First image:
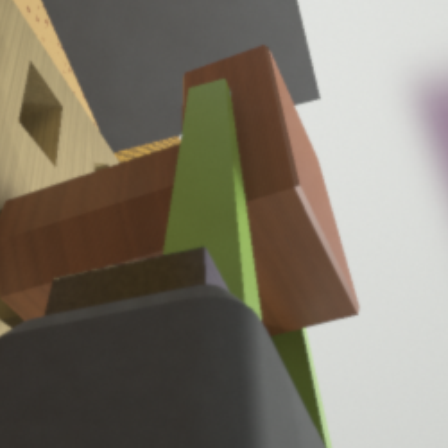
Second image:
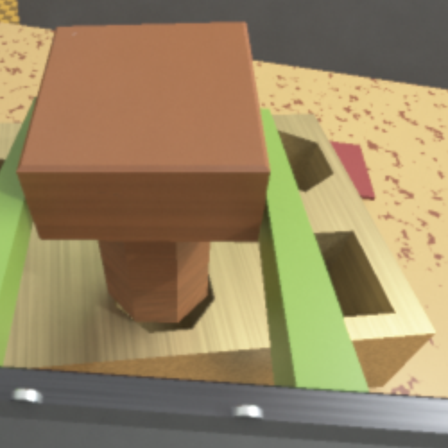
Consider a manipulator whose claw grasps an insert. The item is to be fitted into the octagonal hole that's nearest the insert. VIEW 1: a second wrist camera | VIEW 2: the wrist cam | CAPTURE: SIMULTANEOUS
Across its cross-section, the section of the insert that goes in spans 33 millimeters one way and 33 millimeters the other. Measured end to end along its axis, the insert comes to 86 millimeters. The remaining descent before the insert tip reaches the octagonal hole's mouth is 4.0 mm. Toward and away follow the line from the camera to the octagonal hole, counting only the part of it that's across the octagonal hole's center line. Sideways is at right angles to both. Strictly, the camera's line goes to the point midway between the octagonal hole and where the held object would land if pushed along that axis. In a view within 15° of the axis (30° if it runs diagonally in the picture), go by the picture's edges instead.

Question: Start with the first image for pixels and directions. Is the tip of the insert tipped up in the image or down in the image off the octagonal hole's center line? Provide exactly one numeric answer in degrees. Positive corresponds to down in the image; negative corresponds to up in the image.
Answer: 2
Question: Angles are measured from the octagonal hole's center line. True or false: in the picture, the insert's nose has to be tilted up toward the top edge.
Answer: True
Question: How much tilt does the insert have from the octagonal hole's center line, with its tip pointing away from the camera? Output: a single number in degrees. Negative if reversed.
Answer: 8
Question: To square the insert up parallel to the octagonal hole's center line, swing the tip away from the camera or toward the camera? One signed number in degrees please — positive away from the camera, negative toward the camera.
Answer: -8
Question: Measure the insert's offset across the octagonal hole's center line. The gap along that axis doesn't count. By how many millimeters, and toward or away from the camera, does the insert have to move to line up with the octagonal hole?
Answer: 1.3 mm away from the camera.
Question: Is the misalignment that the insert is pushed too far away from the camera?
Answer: No
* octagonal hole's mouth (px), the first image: (20, 263)
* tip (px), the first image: (30, 254)
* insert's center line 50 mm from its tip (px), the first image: (185, 207)
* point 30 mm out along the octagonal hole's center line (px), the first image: (116, 240)
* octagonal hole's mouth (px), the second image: (162, 283)
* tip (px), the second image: (157, 275)
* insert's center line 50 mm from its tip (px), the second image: (151, 184)
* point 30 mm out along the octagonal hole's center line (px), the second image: (172, 232)
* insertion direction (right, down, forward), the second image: [-0.06, 0.73, 0.68]
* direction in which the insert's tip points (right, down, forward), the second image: [0.07, 0.70, 0.71]
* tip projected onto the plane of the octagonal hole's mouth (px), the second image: (156, 281)
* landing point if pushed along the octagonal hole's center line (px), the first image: (17, 257)
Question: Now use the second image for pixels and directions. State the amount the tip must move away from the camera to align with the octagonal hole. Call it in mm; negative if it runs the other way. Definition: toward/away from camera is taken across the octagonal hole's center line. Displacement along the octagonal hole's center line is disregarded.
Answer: -0.3
